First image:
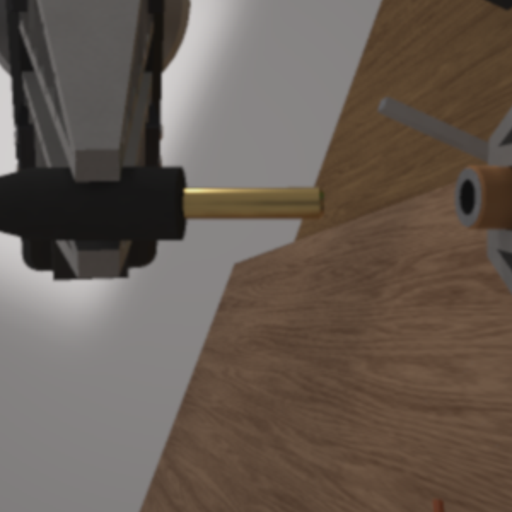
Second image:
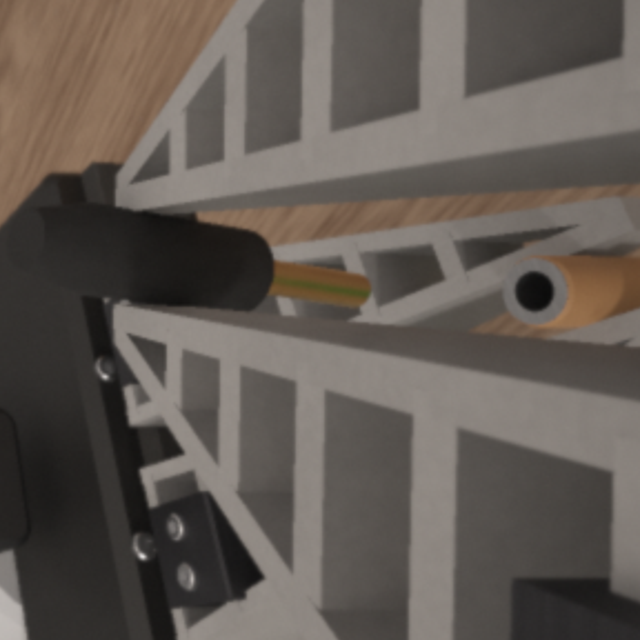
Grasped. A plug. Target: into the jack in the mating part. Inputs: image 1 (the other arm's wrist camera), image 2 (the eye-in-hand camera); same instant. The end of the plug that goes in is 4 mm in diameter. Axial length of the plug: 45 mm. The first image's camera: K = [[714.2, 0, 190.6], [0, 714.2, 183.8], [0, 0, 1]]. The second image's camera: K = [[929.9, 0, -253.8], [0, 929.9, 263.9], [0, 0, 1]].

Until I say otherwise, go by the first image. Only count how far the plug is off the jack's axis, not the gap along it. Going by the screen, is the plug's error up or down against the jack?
The error is down on the screen.
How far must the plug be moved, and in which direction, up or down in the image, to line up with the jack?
1.1 mm up
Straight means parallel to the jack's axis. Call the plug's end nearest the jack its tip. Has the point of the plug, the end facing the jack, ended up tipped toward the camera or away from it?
Toward the camera
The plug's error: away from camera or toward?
Toward the camera.
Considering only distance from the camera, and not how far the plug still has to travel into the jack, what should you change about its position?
Move it farther from the camera
